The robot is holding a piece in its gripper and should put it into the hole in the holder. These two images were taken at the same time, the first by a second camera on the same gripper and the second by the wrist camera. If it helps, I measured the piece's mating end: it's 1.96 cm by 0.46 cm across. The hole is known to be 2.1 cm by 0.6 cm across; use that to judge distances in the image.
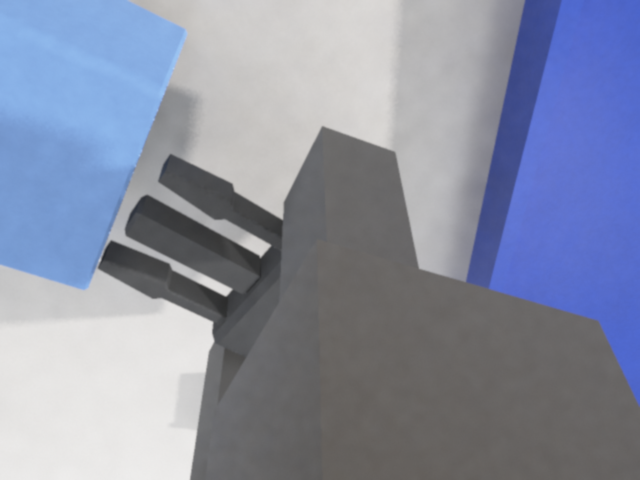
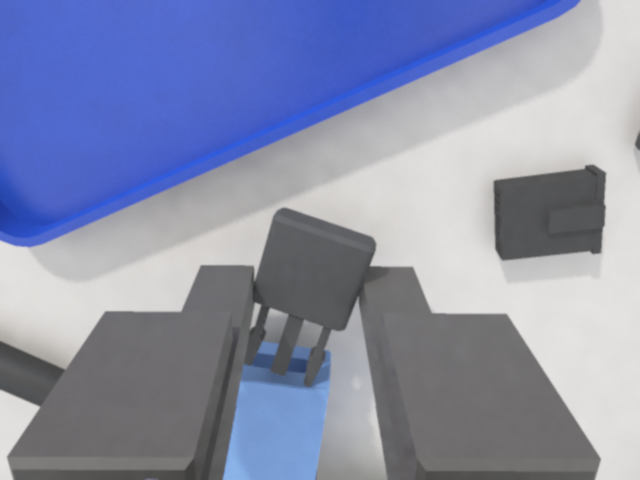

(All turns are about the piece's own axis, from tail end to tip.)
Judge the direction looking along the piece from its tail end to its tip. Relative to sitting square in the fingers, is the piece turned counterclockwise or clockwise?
clockwise
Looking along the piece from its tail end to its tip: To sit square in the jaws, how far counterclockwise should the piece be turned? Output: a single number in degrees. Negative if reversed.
10
